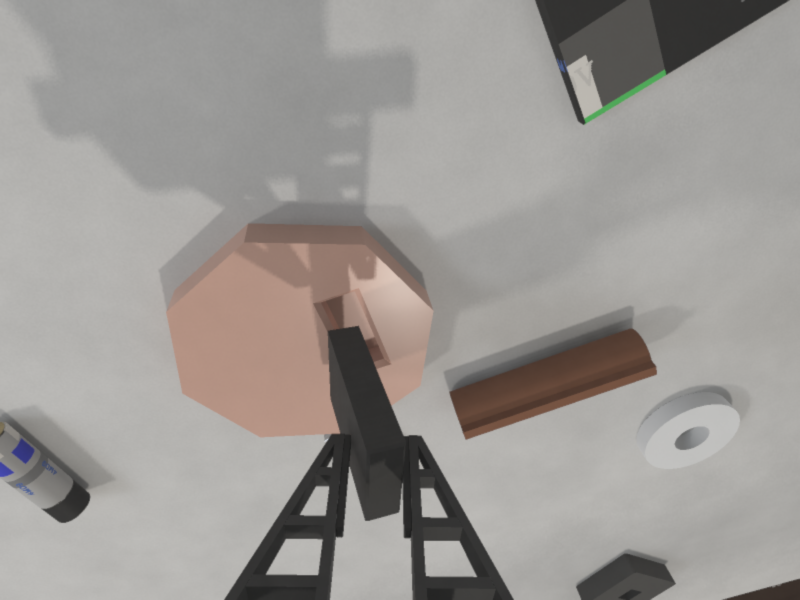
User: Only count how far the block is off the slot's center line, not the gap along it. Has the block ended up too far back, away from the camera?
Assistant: Yes
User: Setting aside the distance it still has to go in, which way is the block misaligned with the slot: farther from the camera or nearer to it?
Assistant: Farther
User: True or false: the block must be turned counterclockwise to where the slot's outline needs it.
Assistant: True
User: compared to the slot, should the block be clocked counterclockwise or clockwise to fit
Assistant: counterclockwise
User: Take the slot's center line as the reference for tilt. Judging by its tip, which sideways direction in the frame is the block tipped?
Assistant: Left
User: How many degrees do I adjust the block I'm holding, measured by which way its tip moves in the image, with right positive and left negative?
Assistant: 9°
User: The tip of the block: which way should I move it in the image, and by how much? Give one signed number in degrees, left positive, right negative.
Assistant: -9°
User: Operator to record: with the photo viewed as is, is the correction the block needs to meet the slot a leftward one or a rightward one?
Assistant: Rightward
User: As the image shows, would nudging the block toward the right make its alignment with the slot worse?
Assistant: No
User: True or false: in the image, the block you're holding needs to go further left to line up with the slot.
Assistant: False
